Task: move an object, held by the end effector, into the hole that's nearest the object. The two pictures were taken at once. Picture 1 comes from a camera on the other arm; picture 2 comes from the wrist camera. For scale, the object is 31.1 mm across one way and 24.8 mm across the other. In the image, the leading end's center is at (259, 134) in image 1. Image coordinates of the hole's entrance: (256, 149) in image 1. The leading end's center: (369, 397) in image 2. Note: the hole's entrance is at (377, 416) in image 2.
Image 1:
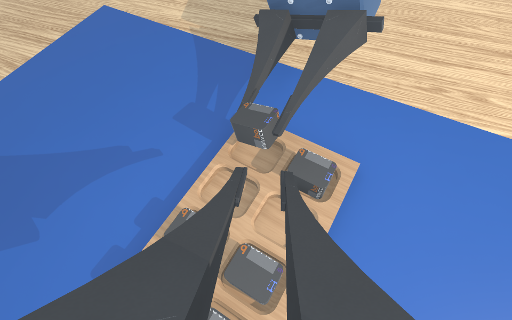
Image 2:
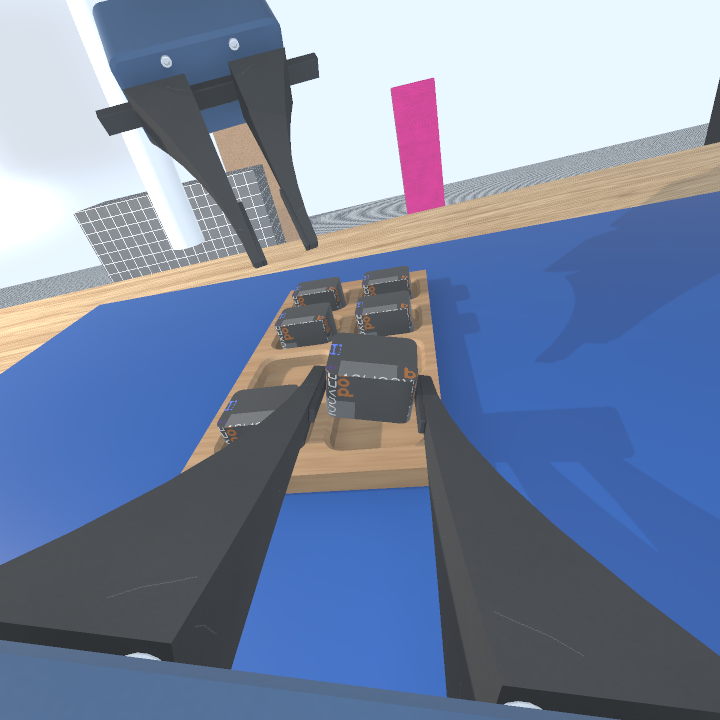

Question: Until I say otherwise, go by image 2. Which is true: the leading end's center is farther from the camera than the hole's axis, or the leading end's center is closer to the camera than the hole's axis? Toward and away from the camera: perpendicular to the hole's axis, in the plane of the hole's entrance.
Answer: closer
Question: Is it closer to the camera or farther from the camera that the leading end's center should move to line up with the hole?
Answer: farther
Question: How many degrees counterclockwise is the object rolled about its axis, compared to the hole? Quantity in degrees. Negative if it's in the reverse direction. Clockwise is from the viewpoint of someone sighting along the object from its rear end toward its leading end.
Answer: 0
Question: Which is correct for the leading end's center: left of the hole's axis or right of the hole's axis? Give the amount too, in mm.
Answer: left, 1.0 mm
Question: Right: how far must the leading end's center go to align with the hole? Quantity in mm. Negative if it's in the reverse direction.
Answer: 1.0
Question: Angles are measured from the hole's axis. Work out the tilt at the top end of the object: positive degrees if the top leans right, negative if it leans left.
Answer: +13°
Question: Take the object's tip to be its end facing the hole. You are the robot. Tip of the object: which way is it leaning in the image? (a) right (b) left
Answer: b
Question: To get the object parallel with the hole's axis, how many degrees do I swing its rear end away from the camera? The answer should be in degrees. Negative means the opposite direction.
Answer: 8
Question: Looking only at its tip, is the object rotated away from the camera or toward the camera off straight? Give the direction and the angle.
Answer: Away from the camera, 8°
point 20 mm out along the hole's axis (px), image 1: (255, 135)
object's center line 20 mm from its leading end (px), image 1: (254, 115)
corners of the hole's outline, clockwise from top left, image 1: (247, 126), (286, 144), (267, 174), (226, 153)
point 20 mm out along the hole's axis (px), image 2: (367, 377)
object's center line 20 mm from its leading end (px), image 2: (373, 355)
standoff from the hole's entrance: 14.1 mm
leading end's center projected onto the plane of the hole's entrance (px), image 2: (376, 424)
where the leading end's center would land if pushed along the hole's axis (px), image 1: (259, 144)
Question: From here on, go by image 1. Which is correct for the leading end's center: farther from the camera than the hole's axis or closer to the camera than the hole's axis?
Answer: farther
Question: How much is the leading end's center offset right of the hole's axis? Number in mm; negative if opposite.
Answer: 2.7
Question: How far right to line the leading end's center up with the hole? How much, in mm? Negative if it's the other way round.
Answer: -2.7
